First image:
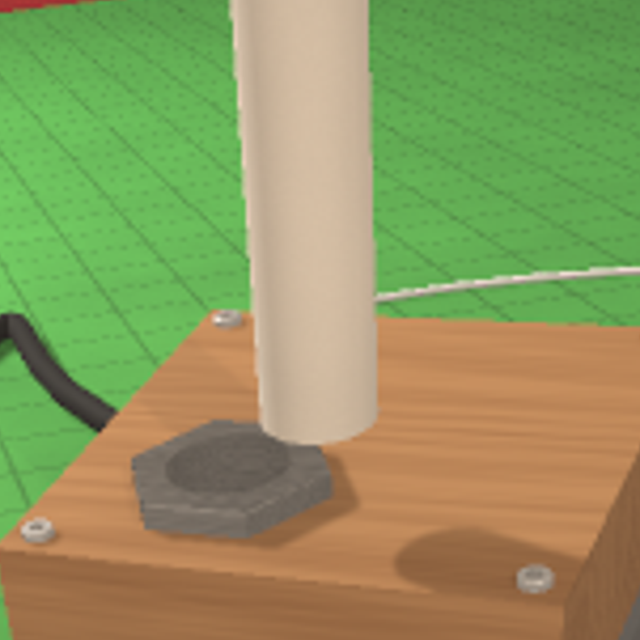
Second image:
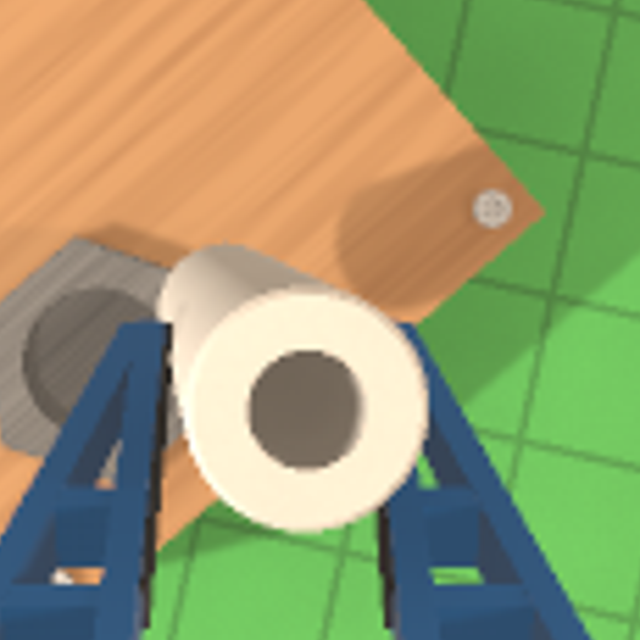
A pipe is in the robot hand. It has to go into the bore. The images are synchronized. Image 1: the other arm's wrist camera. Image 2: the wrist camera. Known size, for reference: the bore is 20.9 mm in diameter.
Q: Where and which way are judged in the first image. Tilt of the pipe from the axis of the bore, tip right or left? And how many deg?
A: Left, 1.3°
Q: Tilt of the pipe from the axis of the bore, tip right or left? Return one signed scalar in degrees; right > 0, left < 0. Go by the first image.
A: -1.3
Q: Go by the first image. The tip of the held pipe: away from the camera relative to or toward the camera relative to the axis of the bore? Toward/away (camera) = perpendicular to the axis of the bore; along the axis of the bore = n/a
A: Toward
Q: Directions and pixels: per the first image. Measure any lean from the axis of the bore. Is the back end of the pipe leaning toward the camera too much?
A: Yes
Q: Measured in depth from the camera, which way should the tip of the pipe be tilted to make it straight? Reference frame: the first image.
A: Toward the camera
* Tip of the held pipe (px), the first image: (319, 415)
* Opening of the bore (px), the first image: (228, 463)
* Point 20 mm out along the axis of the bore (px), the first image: (215, 347)
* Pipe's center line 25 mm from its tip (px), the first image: (311, 257)
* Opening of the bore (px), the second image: (98, 362)
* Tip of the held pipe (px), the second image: (226, 311)
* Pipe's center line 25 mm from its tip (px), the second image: (237, 324)
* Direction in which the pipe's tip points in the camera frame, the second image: [-0.08, -0.02, 1.00]
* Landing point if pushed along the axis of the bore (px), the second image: (225, 305)
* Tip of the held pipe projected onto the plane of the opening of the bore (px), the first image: (324, 488)
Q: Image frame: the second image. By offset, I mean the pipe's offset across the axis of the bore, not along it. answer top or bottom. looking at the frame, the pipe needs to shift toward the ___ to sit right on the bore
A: bottom
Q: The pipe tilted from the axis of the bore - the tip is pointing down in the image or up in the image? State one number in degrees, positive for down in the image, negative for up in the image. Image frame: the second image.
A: 0.2
